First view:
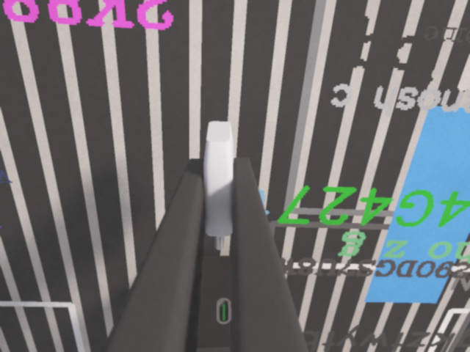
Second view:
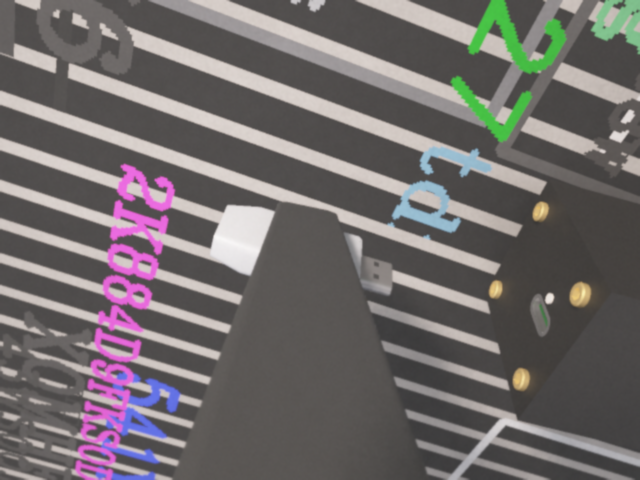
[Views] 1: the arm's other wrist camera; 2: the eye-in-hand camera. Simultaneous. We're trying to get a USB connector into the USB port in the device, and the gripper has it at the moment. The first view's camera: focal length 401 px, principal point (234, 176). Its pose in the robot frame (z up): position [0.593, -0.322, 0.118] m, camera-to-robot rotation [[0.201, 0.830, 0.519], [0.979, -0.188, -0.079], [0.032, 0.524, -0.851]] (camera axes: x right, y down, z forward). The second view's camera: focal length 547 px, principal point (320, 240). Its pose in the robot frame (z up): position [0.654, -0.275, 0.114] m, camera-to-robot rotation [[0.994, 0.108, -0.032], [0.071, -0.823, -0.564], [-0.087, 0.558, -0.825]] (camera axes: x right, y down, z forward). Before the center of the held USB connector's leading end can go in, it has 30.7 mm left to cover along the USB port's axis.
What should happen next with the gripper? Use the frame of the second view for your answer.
Move the USB connector 0.7 mm up in the image and 1.1 mm away from the camera. Then slide it straight in.
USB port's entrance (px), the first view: (223, 310)
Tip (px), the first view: (219, 240)
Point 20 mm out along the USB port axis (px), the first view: (221, 265)
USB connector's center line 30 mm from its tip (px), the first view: (219, 144)
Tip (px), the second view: (390, 279)
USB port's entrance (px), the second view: (540, 314)
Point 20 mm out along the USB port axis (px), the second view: (443, 289)
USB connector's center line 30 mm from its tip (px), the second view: (238, 235)
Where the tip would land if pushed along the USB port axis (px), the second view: (541, 318)
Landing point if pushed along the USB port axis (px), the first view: (224, 314)
